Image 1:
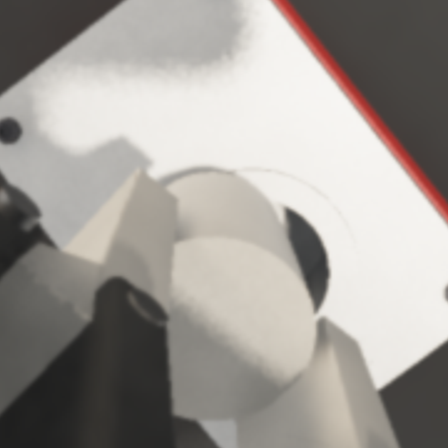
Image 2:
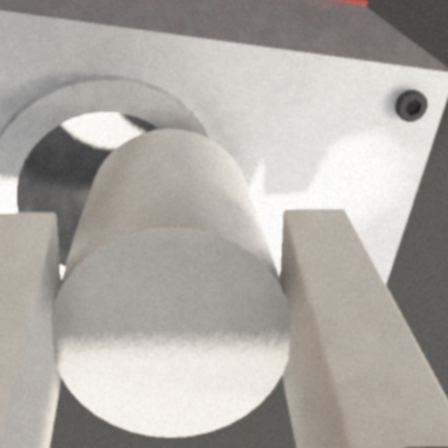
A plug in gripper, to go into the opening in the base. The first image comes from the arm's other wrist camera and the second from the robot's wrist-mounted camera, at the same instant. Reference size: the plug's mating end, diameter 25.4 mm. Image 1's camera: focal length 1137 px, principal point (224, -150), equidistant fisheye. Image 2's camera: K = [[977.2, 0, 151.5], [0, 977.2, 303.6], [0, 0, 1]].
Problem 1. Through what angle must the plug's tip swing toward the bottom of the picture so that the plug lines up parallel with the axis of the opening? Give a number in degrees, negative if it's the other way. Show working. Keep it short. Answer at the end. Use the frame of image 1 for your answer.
Tip at (211, 239)
30 mm back along its center line: (212, 308)
If it were straight, that would be at (193, 280)
The difference has a component of 27.9 px toward the bottom of the picture
At about 6.94 px/mm, that's 27.9 / 6.94 = 4.0 mm
Its back end leans asin(4.0 / 30) = 8° that way, so its tip points toward the top of the picture
Final answer: 8
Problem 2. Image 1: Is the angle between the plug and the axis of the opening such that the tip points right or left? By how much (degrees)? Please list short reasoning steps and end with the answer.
Tip at (211, 239)
30 mm back along its center line: (212, 308)
If it were straight, that would be at (193, 280)
The difference has a component of 18.8 px right
At about 7.31 px/mm, that's 18.8 / 7.31 = 2.6 mm
Its back end leans asin(2.6 / 30) = 5° that way, so its tip points left
Final answer: Left, 5 degrees
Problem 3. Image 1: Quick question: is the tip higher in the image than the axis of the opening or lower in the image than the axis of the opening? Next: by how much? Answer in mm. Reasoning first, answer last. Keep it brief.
Tip at (211, 239), opening at (252, 273)
Gap along the axis ≈ 3.4 mm
Pushed straight in, it lands at (213, 235)
Its miss has a component of 37.3 px toward the top of the picture
Scale that way ≈ 5.81 px/mm
Offset = 37.3 / 5.81 = 6.4 mm
Final answer: Higher, 6.4 mm
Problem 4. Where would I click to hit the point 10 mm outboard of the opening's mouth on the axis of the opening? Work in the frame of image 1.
(249, 287)
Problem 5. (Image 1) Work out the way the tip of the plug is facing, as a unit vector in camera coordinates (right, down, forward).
[-0.01, 0.01, 1.00]
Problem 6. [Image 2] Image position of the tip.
(169, 205)
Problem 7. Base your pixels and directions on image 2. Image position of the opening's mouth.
(104, 196)
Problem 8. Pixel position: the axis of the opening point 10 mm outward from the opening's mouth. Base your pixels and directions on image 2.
(111, 226)
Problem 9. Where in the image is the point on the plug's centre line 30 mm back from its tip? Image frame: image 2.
(170, 302)
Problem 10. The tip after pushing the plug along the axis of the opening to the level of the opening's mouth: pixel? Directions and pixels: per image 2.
(165, 195)
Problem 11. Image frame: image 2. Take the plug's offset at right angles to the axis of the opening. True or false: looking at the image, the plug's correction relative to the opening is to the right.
False
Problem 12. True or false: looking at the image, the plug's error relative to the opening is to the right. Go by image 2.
True
